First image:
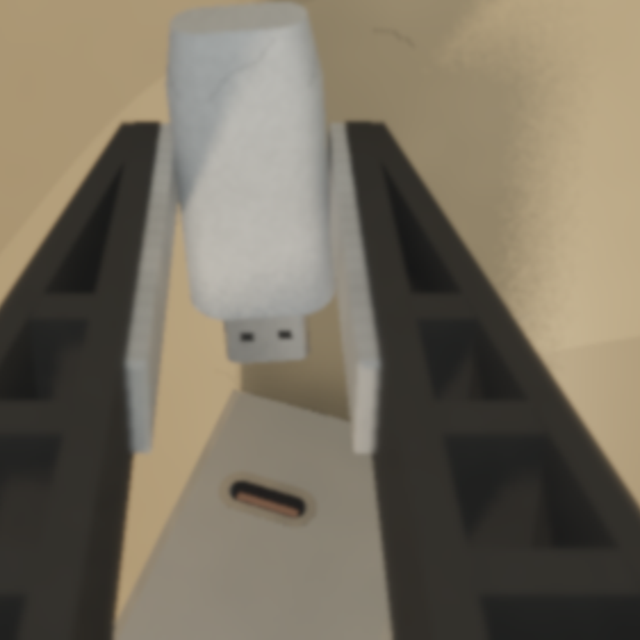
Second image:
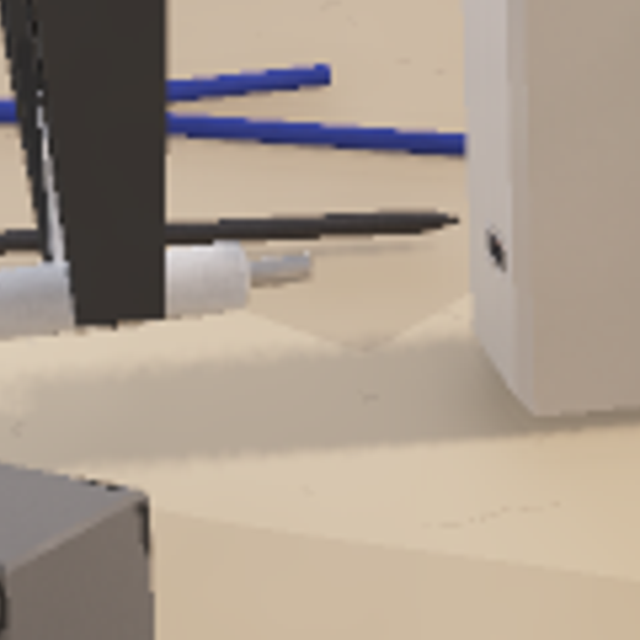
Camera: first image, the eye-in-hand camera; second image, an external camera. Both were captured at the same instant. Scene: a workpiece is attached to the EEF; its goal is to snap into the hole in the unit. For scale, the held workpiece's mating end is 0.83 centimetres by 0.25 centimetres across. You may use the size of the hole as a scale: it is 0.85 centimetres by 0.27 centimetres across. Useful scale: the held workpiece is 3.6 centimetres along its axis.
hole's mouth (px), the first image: [267, 499]
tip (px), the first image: [268, 354]
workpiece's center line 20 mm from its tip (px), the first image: [252, 179]
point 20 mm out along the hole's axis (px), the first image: [268, 350]
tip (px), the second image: [304, 268]
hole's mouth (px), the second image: [497, 250]
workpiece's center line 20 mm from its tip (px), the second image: [106, 292]
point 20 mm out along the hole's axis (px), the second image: [299, 268]
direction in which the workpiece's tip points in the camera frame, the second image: [0.95, -0.10, 0.30]
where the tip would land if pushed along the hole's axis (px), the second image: [497, 250]
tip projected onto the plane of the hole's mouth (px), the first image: [267, 499]
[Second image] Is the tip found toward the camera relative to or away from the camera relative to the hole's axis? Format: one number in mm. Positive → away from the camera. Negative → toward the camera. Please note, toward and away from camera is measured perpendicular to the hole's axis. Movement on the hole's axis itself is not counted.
0.0
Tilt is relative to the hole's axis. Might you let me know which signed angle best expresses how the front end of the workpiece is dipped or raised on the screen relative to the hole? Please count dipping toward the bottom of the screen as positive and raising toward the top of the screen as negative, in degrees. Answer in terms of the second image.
-2°
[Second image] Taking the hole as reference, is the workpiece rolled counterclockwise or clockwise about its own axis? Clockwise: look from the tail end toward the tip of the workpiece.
counterclockwise
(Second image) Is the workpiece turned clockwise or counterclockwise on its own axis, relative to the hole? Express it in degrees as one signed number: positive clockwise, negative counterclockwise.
-20
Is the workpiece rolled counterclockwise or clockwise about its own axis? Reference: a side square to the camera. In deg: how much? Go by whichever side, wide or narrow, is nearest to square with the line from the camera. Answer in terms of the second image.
Can't tell exactly from this view: probably between 22 degrees clockwise and 9 degrees counterclockwise. I'd look again from closer, or from another side.
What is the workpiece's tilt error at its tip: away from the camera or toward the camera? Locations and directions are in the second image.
The tip is off by 4° away from the camera.
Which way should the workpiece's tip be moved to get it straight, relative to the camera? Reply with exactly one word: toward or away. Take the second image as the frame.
toward
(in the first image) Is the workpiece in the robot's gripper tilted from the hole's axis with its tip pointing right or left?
right
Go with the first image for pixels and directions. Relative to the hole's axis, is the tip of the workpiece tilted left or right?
right
